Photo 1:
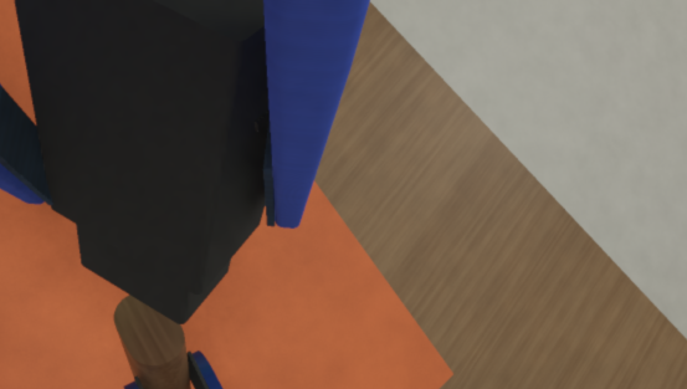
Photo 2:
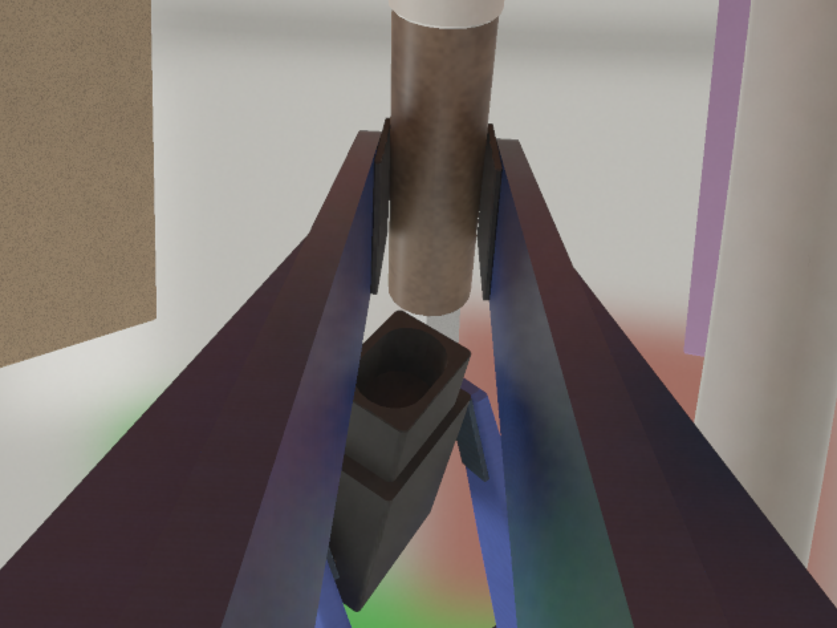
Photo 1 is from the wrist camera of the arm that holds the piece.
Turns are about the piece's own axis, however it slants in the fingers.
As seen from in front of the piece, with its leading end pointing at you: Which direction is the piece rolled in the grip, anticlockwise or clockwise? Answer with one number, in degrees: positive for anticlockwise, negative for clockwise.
+22.9

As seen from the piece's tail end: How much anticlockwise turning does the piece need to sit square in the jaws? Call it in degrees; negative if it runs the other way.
+22.9

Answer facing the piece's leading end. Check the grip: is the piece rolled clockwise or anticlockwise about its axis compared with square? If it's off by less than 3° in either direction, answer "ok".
Anticlockwise
